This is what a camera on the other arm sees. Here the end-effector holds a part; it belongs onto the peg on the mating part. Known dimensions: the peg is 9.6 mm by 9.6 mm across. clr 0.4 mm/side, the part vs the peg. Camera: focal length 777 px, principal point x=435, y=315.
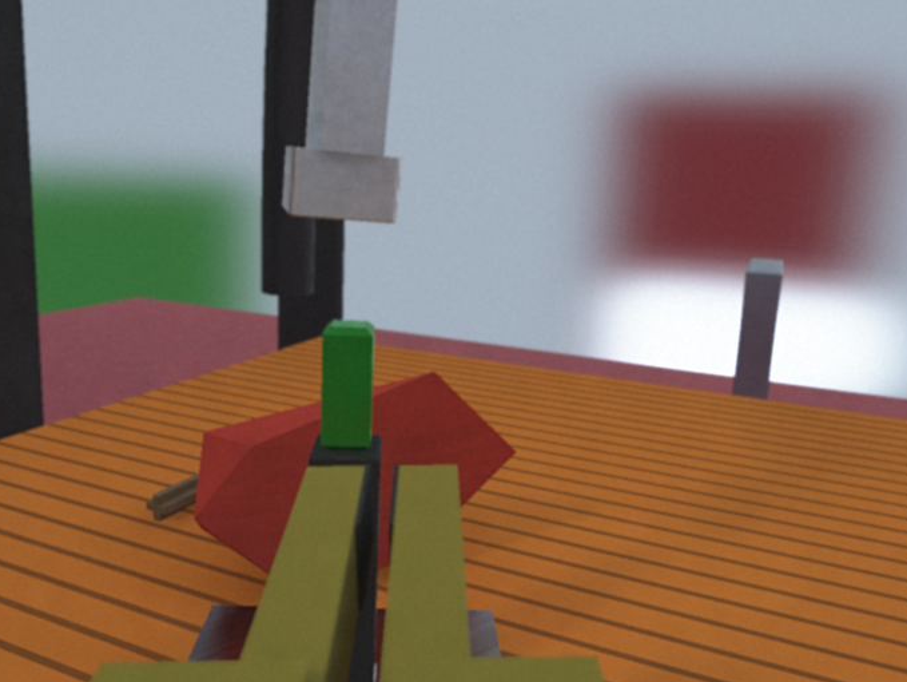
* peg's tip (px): x=349, y=323
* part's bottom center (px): x=337, y=214
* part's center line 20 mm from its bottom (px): x=345, y=107
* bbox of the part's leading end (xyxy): [281, 206, 397, 224]
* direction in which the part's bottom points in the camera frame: [-0.10, 0.98, 0.20]
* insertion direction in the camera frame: [-0.04, 0.98, 0.18]
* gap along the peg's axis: 21.2 mm
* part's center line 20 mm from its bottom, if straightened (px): x=339, y=107
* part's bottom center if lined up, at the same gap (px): x=351, y=215
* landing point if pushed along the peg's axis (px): x=335, y=323
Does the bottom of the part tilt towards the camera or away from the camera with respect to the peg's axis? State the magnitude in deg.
1 degree away
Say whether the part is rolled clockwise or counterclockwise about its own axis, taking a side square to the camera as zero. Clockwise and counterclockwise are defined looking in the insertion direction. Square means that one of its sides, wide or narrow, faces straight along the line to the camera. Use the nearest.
counterclockwise
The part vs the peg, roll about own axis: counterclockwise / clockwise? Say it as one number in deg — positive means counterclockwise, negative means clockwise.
13
